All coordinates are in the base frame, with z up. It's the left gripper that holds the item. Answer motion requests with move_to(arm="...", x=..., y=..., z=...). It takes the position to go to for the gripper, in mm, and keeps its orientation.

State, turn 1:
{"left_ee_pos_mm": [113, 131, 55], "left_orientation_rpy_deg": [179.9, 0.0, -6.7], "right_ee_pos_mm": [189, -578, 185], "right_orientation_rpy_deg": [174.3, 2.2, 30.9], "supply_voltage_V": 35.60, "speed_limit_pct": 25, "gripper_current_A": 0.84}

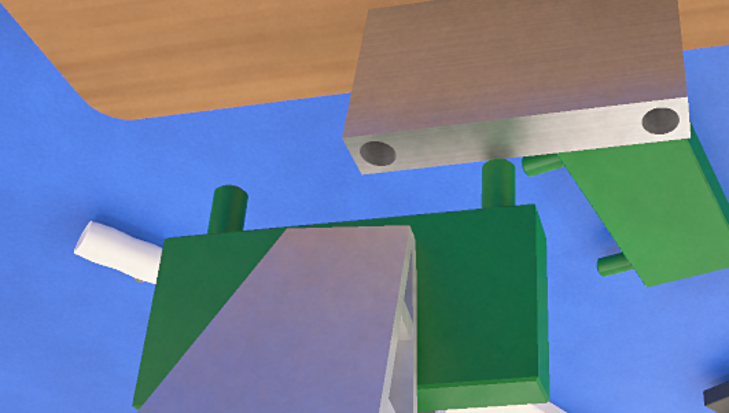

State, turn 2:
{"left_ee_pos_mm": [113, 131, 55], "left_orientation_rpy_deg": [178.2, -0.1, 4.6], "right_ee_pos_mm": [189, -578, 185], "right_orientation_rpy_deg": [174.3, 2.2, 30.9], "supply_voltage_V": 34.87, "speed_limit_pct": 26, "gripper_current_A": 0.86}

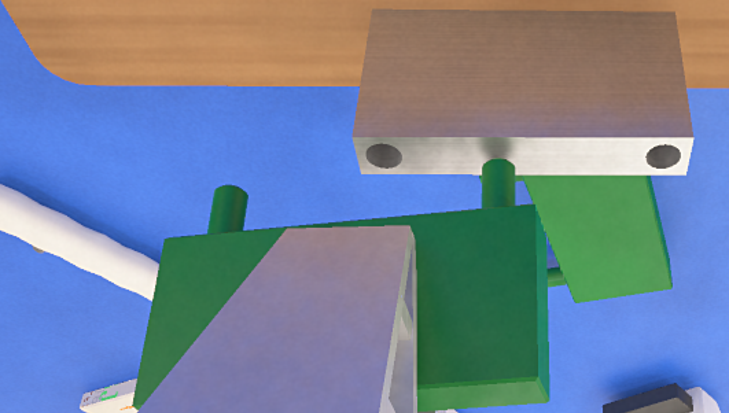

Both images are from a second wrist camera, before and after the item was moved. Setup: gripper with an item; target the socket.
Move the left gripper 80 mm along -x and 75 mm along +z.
move_to(arm="left", x=33, y=131, z=130)
